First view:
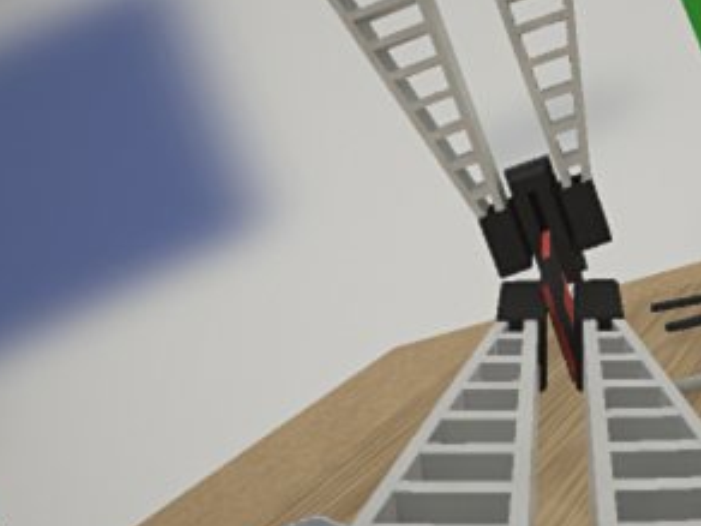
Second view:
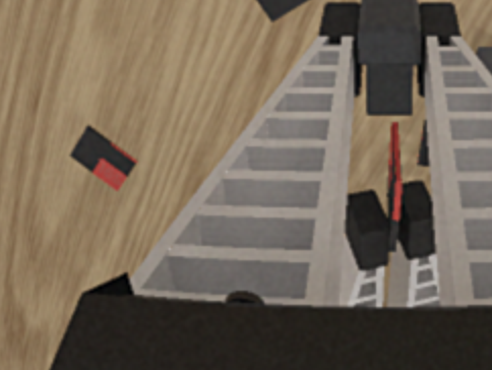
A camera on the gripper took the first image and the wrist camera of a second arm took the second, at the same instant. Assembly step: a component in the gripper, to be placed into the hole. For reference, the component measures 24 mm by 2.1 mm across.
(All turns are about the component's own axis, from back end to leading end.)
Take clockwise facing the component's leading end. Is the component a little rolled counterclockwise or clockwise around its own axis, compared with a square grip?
Clockwise
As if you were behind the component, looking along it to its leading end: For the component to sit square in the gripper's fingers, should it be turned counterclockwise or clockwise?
Clockwise
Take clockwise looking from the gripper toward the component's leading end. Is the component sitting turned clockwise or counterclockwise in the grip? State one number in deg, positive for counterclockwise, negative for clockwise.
16.1
